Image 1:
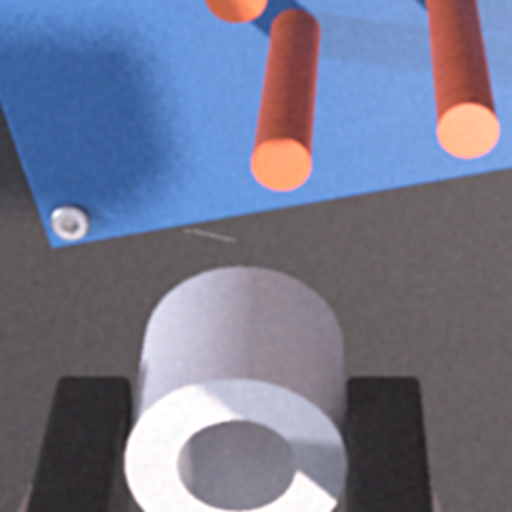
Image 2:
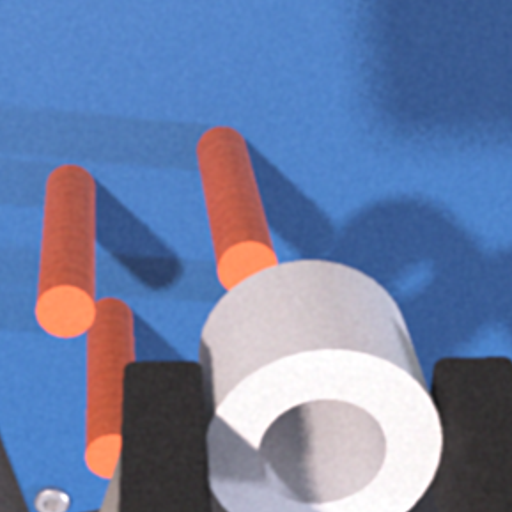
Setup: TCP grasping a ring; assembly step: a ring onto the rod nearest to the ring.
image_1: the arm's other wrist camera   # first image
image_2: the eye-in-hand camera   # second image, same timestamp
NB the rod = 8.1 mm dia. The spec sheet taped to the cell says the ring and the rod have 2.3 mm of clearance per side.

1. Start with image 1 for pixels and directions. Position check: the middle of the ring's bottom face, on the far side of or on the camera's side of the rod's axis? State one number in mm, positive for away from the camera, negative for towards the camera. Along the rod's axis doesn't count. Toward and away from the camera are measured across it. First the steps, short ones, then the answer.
Image 1: leading end at (244, 346), rod at (281, 164)
Image 2: leading end at (301, 353), rod at (247, 269)
Let g be the gap along the axis, d the offset away from image 1's camera, and s the offset to the right in image 1
s ≈ -1.9 mm
In image 1 it looks 21.6 mm out along the axis: 0.51 g + 0.86 d + 0.01 s = 21.6
In image 2 it looks 10.5 mm out along the axis: 0.47 g - 0.83 d - 0.3 s = 10.5
Solving: g = 32.0 mm, d = 6.2 mm
=> 6.2
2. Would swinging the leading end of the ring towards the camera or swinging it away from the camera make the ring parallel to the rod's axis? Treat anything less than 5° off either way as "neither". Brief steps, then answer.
If it were straight, the ring would be seen about 38° from end-on
It's seen about 39° from end-on
Its back end leans 39 - 38 = 1° away from the camera, so its leading end points towards the camera
=> neither
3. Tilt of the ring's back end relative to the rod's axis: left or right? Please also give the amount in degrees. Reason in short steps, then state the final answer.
Leading end at (244, 346)
10 mm back along its center line: (240, 405)
If it were straight, that would be at (237, 403)
The difference has a component of 3.6 px right
At about 9.01 px/mm, that's 3.6 / 9.01 = 0.4 mm
Its back end leans asin(0.4 / 10) = 2° that way, so its leading end points left
=> right, 2°
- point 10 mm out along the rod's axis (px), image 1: (276, 203)
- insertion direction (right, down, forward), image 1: [0.04, -0.40, 0.91]
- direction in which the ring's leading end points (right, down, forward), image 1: [0.00, -0.42, 0.91]
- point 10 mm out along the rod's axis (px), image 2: (255, 304)
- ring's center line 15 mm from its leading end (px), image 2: (316, 427)
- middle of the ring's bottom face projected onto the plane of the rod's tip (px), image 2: (268, 229)
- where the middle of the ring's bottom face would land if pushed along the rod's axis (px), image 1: (263, 200)
